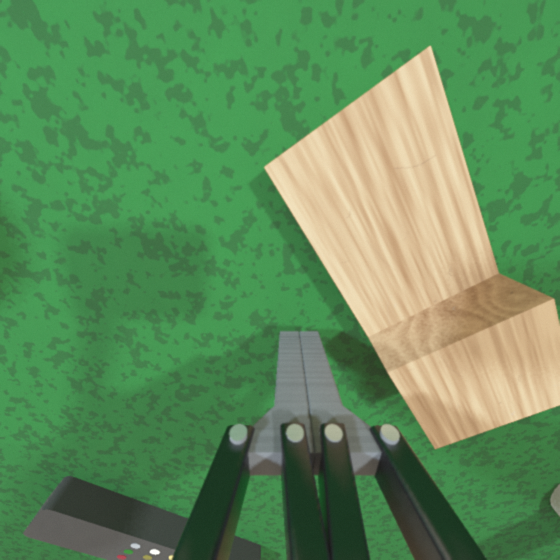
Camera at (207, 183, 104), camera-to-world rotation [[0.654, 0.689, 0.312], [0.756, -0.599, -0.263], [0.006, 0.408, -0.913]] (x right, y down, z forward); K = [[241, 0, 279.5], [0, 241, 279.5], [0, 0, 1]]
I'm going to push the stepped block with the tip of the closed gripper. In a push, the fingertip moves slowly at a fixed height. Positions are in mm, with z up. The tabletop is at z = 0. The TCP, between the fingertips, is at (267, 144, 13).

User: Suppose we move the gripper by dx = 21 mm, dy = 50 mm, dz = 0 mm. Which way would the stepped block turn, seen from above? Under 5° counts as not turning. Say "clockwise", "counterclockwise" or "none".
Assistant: none

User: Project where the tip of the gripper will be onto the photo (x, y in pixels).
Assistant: (418, 308)

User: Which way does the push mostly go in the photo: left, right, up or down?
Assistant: right

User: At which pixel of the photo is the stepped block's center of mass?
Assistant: (428, 306)

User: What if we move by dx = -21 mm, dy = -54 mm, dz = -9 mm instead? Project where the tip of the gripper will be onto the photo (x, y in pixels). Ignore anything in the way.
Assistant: (193, 360)

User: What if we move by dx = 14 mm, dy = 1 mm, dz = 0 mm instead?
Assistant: (318, 356)

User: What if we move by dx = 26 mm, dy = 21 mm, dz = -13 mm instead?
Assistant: (359, 334)

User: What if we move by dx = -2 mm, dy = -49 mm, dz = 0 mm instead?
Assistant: (221, 388)

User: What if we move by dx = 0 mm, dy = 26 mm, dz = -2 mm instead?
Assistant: (343, 305)
